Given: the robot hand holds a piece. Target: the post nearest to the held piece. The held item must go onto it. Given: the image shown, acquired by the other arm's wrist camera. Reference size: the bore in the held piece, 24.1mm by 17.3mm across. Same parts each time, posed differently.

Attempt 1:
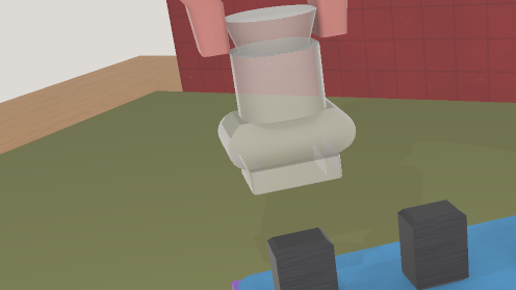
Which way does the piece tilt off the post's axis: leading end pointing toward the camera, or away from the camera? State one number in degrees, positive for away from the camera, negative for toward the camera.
0
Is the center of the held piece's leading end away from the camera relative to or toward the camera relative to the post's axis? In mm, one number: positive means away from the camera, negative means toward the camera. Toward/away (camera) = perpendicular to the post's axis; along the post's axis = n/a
0.0
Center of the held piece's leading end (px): [290, 174]
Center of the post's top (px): [299, 238]

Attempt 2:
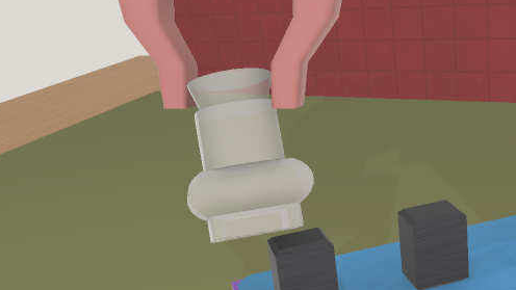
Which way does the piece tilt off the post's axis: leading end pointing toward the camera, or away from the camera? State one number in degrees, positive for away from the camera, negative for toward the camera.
-26
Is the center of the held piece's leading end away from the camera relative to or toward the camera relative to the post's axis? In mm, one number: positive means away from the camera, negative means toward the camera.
-5.3
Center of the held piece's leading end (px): [256, 234]
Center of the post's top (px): [299, 238]

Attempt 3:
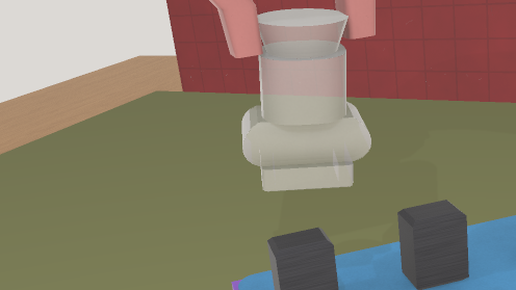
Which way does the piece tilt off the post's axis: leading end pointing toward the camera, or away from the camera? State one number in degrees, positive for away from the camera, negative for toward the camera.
+3
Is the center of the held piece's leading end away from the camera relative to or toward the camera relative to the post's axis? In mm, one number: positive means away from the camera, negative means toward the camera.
+4.7
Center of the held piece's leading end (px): [305, 175]
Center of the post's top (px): [299, 238]

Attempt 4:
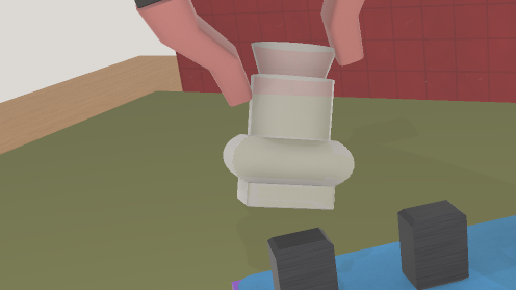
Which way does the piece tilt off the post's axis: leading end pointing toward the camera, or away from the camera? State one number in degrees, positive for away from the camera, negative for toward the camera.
-16
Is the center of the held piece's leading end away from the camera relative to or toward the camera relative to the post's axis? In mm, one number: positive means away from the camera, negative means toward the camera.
+5.0
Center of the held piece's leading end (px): [283, 203]
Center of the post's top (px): [299, 238]

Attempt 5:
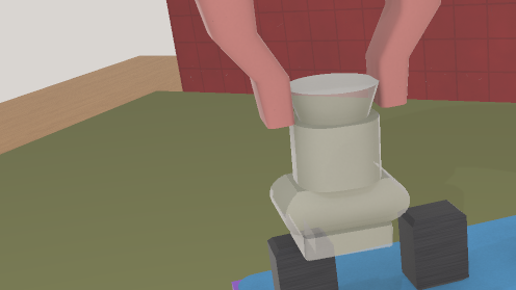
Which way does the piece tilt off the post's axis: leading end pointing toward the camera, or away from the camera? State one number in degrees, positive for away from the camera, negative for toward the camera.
-1
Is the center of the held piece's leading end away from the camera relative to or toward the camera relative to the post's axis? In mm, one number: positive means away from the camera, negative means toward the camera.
-7.0
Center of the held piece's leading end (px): [340, 239]
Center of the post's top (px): [299, 238]
